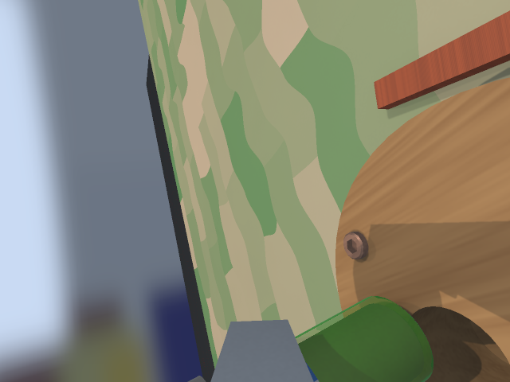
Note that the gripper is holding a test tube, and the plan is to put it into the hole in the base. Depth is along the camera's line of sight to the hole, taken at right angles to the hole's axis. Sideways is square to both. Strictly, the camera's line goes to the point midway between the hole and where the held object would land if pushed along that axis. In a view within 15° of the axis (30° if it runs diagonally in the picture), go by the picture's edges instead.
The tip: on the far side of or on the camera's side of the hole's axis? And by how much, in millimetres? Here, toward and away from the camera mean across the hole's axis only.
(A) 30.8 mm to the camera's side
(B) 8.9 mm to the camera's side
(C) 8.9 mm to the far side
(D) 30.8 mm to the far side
C
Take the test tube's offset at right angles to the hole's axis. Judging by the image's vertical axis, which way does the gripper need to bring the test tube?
Down
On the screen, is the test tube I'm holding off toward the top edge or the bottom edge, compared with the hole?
top
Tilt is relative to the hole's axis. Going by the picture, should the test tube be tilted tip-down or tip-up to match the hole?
tip-down
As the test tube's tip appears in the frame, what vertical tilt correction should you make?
Tip tilted down
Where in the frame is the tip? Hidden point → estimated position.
(394, 335)
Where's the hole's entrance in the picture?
(453, 361)
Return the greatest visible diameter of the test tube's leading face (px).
91 px
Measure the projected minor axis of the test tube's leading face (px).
48 px
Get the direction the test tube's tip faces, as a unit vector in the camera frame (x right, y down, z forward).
[0.86, -0.21, 0.47]
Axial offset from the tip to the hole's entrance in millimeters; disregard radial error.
1.2 mm
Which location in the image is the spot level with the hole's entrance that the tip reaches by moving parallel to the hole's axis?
(397, 334)
